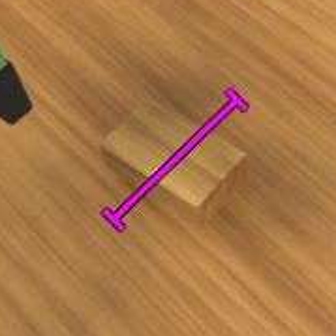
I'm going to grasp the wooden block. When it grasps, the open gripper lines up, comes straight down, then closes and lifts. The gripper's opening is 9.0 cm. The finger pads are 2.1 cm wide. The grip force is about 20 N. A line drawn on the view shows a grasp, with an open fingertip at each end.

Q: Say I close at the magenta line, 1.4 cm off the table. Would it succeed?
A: Yes.
